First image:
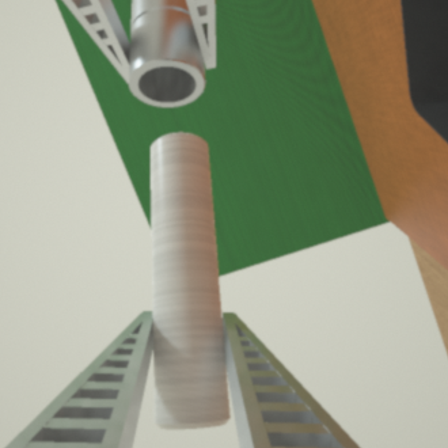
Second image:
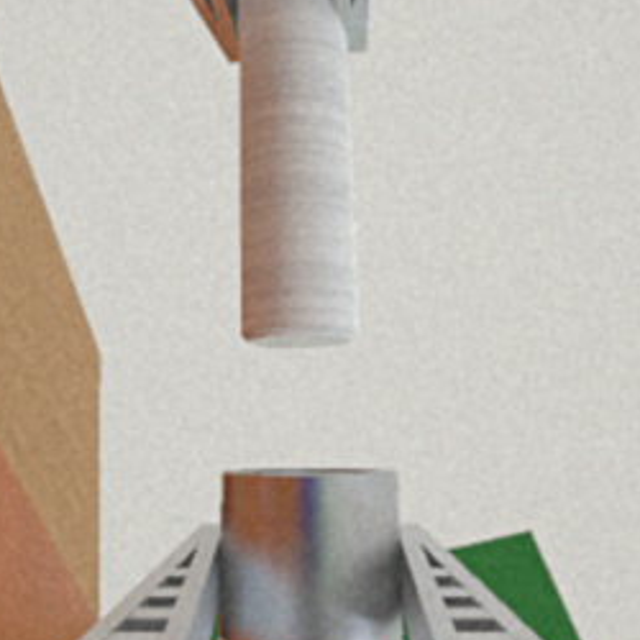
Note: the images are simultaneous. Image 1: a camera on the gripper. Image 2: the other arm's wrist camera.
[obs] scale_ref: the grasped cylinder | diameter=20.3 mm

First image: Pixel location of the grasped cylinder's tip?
[179, 146]

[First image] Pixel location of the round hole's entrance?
[167, 85]

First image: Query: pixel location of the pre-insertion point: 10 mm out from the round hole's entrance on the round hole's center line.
[167, 108]

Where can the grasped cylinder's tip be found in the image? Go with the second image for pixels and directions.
[299, 342]

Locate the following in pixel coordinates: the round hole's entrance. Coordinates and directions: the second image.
[310, 470]

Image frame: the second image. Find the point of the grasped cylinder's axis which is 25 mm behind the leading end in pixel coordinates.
[296, 202]

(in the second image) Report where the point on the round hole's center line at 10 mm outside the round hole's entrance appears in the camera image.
[310, 405]

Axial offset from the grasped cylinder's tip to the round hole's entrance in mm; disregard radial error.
21.0 mm

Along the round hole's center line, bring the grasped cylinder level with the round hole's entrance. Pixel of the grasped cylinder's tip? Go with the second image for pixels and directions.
[299, 468]

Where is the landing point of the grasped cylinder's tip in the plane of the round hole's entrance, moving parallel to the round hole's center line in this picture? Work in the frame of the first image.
[178, 97]

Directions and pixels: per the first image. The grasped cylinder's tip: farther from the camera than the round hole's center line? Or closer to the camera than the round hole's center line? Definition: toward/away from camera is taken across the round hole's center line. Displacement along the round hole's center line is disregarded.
Farther

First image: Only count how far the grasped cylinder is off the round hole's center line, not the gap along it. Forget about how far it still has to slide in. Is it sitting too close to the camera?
No

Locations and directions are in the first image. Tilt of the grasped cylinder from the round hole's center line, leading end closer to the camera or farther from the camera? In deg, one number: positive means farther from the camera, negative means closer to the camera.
+0.5

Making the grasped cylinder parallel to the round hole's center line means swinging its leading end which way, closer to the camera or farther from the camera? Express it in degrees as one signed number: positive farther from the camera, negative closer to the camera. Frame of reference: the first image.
-0.5

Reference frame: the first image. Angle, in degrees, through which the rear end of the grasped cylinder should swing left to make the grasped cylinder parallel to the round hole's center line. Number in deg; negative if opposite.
+1.4

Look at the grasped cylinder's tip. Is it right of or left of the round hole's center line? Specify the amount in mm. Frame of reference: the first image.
4.0 mm right

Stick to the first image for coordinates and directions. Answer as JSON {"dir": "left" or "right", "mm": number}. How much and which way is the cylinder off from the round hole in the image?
{"dir": "right", "mm": 4.0}

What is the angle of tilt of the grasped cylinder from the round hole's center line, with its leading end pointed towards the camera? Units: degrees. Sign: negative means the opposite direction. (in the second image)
0.0
